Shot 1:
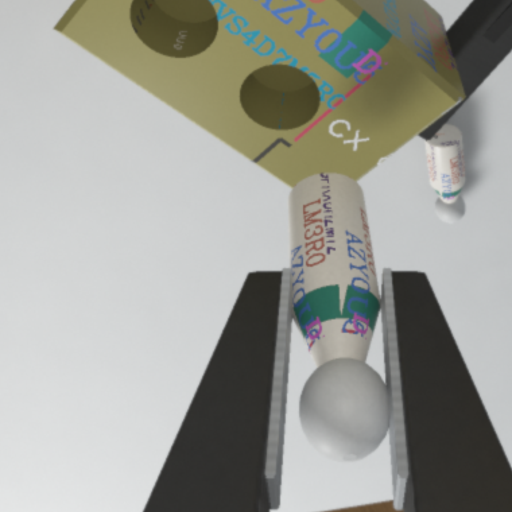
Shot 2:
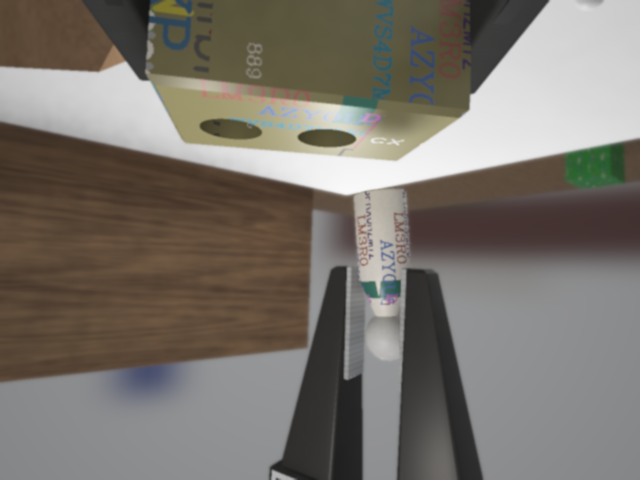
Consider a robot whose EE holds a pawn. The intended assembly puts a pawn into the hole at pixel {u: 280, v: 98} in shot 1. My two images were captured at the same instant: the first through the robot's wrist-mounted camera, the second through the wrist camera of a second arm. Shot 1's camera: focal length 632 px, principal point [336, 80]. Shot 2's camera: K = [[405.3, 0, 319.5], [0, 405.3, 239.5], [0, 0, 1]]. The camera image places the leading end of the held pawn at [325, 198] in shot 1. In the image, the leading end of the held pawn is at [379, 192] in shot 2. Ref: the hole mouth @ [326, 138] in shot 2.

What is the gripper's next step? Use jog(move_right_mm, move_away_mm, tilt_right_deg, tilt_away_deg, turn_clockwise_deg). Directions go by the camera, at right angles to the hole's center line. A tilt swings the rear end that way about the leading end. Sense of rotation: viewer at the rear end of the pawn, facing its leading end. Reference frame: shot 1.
jog(-10.0, -13.4, -5, -2, 0)
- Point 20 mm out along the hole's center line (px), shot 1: [271, 168]
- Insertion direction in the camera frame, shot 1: [0.00, -0.56, 0.83]
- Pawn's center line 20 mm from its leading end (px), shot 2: [384, 264]
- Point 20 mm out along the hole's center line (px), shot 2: [323, 214]
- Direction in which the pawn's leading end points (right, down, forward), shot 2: [-0.05, -1.00, 0.07]
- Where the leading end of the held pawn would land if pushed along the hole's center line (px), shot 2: [380, 148]
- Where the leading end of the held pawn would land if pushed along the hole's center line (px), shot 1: [326, 155]
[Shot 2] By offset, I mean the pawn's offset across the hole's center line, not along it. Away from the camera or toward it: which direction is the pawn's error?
Away from the camera.
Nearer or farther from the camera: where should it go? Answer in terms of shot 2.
nearer
